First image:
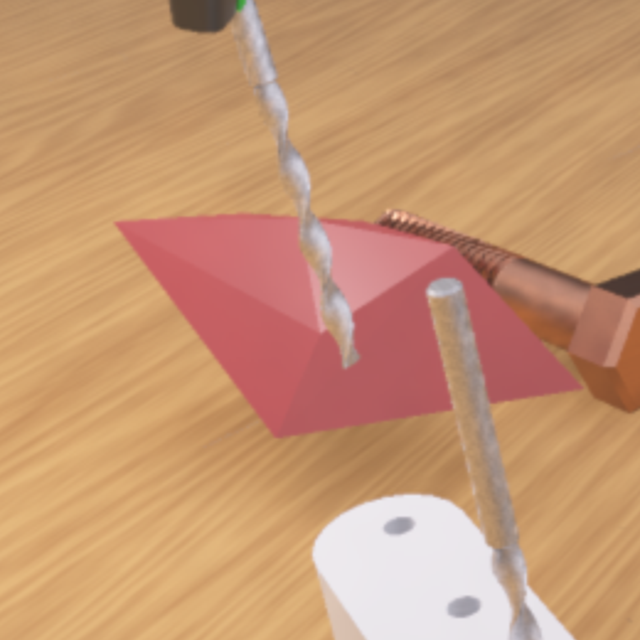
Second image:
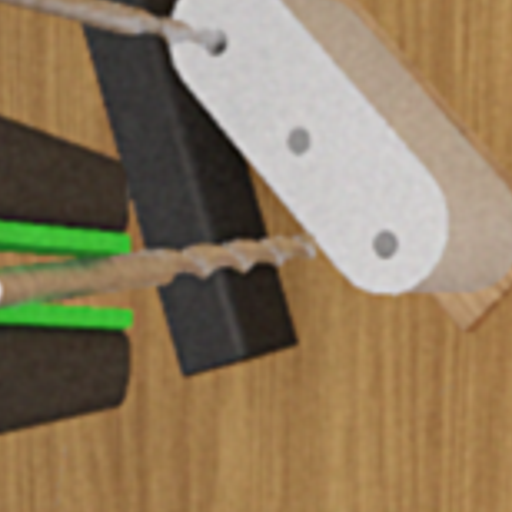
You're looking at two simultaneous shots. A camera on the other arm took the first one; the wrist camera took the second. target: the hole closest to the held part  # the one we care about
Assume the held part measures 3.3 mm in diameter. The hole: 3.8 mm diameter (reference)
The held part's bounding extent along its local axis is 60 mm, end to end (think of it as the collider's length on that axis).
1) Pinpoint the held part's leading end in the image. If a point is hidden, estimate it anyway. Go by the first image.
(351, 361)
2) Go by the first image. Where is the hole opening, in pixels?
(399, 525)
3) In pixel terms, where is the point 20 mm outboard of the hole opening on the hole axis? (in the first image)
(360, 370)
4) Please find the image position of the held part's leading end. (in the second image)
(310, 247)
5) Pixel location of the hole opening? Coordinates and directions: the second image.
(385, 244)
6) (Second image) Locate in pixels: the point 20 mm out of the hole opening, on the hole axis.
(302, 240)
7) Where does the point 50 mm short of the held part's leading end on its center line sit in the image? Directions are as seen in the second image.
(54, 281)
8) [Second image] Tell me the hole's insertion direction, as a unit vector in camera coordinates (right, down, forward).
[0.40, -0.03, 0.92]
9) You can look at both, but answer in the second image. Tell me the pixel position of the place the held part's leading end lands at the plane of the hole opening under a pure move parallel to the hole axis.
(395, 251)
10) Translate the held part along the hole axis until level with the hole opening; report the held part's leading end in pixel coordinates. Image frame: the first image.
(390, 521)
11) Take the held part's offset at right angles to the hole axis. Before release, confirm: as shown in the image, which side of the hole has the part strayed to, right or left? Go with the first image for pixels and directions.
Left
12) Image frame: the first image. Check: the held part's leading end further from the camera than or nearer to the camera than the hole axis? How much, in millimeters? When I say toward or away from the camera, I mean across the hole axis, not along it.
further, 1 mm
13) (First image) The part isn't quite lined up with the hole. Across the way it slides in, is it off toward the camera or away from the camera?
away
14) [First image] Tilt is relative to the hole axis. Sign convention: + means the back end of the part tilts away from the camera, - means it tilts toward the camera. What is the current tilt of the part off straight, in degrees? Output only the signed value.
+7
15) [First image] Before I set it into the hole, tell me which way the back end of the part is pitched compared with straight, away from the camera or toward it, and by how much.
Away from the camera by 7°
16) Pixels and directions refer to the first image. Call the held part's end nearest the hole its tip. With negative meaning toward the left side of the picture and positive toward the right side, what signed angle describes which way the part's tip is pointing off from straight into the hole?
+3°
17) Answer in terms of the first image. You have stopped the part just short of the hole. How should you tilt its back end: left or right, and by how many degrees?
Right, 3°
